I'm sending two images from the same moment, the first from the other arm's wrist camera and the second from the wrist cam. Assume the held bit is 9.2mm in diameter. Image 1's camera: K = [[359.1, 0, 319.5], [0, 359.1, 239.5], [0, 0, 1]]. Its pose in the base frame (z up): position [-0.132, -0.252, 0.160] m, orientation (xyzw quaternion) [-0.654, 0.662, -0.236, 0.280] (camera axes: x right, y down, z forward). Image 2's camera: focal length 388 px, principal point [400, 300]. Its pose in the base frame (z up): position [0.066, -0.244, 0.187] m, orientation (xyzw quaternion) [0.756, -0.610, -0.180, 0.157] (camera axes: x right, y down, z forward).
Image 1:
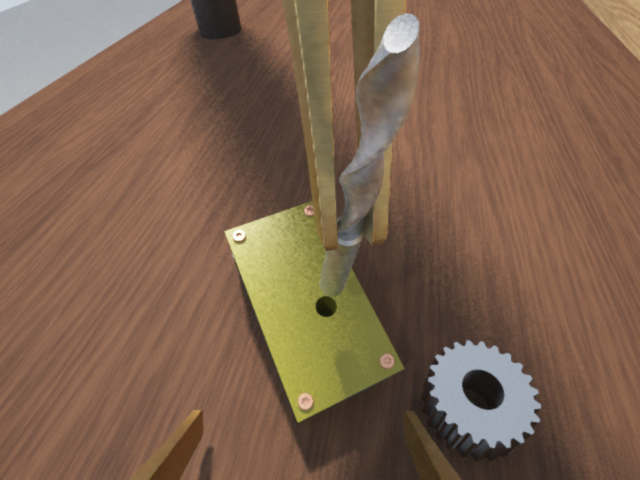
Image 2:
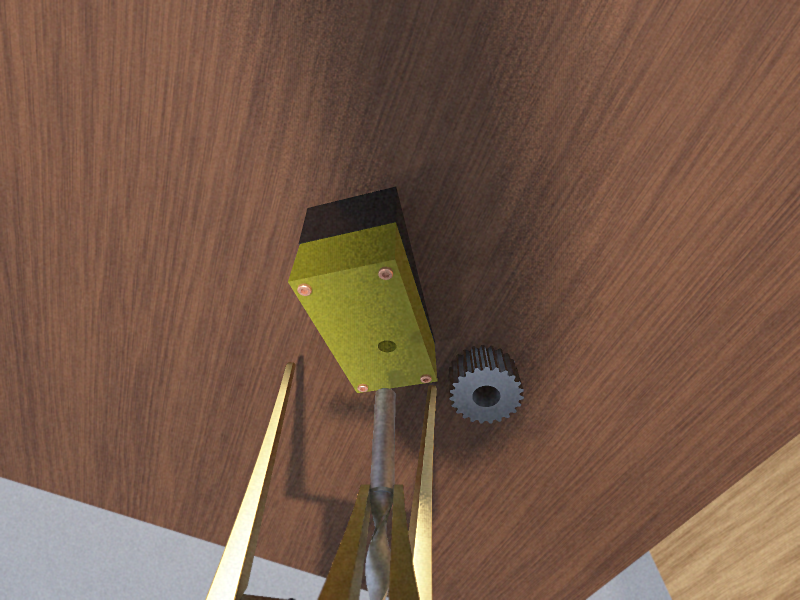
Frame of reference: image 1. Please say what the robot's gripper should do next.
It's lined up and straight, so push it straight in.
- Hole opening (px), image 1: [326, 306]
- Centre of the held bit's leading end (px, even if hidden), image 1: [331, 285]
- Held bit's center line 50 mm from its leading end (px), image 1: [350, 216]
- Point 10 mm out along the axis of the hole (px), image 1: [328, 299]
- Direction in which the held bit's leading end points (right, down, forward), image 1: [-0.07, 0.45, 0.89]
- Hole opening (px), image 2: [387, 346]
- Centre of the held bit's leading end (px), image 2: [385, 392]
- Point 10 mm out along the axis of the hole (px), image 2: [386, 362]
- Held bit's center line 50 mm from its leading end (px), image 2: [381, 511]
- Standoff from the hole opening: 26.8 mm
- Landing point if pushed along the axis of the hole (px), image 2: [387, 346]
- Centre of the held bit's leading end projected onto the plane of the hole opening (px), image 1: [326, 306]
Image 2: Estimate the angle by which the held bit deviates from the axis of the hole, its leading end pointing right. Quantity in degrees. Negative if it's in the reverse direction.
0
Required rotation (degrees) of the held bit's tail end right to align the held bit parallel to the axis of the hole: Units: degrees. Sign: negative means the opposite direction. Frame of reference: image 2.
0
